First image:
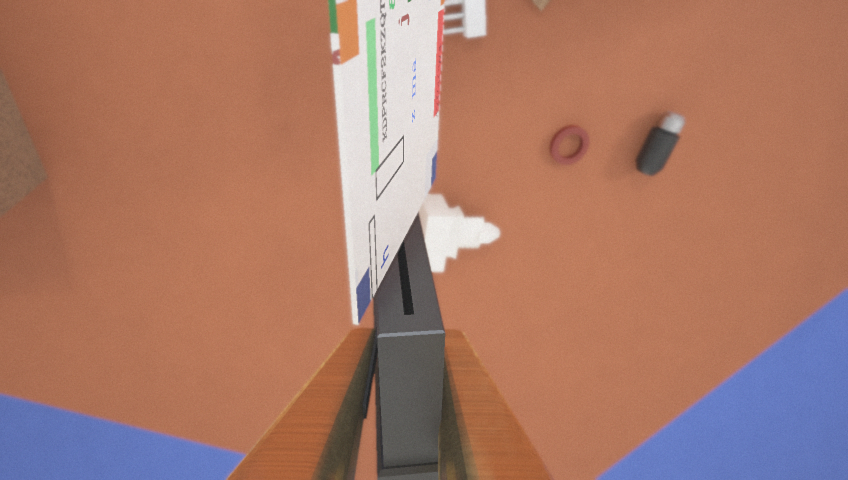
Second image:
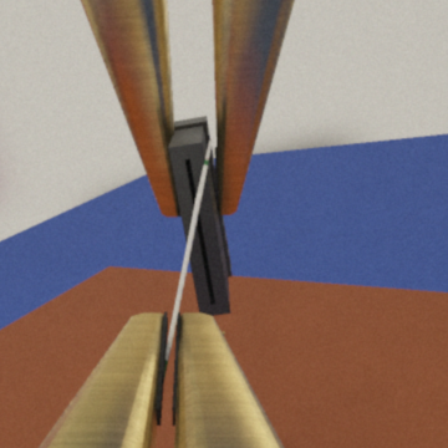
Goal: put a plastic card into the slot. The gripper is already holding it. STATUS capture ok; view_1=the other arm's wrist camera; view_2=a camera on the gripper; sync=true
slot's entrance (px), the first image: (399, 236)
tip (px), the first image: (403, 235)
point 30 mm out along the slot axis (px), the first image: (397, 102)
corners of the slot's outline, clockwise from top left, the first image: (389, 188), (396, 187), (414, 312), (403, 313)
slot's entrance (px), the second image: (200, 234)
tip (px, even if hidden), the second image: (195, 218)
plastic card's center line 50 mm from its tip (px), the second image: (185, 266)
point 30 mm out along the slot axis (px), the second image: (198, 268)
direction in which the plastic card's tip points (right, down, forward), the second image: [0.08, -0.24, 0.97]
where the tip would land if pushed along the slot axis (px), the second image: (195, 214)
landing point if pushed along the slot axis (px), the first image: (404, 254)
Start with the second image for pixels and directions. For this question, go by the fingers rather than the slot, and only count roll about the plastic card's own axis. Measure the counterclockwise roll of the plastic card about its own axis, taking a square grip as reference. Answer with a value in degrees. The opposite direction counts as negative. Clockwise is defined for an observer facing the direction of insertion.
-12
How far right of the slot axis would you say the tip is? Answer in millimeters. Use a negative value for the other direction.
-2.3
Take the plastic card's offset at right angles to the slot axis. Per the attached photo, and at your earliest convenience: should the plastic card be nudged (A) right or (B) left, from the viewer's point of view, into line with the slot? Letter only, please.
A
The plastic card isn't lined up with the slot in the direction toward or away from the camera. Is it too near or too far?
Too near
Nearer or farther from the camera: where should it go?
farther
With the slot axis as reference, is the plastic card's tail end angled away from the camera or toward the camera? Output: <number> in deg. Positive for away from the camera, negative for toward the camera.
-4
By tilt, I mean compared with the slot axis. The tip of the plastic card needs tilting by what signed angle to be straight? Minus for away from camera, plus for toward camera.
+4°
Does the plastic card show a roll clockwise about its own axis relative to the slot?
yes
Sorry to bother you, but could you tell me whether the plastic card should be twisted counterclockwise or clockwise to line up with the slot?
Counterclockwise
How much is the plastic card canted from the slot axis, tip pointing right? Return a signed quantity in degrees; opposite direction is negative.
2
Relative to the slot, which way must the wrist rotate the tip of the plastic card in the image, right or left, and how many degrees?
Left, 2 degrees
